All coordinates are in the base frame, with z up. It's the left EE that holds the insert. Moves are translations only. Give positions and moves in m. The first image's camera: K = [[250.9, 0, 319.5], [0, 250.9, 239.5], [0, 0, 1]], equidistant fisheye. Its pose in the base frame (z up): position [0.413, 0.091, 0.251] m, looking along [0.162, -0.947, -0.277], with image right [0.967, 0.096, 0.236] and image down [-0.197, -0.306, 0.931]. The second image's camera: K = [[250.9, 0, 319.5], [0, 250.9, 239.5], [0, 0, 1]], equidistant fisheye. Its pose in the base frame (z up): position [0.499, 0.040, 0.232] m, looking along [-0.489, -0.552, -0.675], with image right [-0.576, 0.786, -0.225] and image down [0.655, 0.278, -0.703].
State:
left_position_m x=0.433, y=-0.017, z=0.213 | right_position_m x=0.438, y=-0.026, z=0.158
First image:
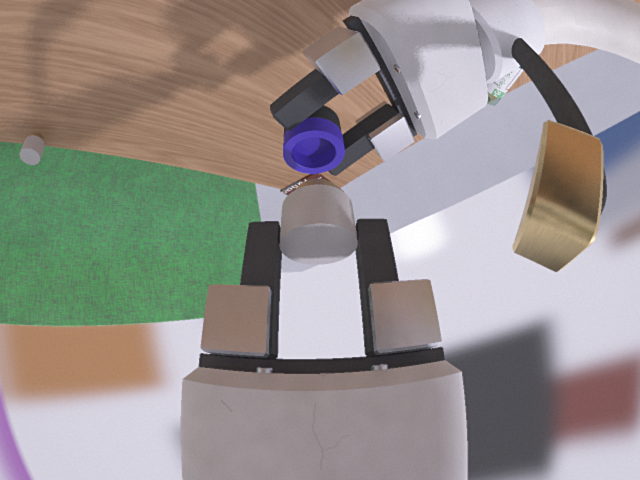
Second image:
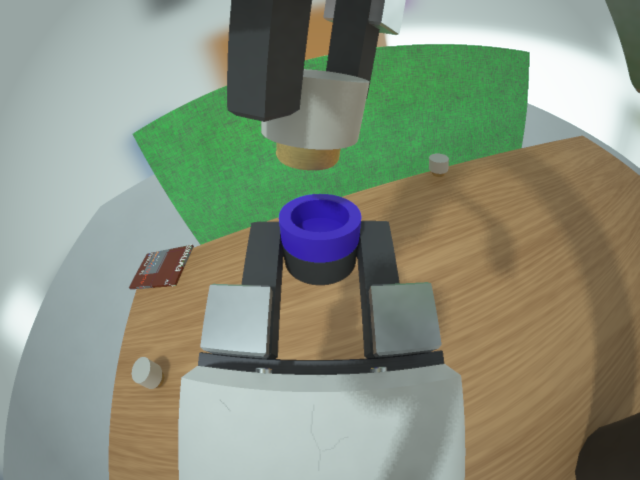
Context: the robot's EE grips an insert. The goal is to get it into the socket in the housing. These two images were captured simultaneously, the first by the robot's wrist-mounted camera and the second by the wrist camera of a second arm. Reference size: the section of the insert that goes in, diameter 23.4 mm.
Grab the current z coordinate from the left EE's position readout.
0.213
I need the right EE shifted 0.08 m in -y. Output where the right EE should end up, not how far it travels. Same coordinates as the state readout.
x=0.438, y=-0.106, z=0.158
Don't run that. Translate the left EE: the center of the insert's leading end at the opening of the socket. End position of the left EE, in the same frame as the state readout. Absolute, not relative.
x=0.437, y=-0.015, z=0.189
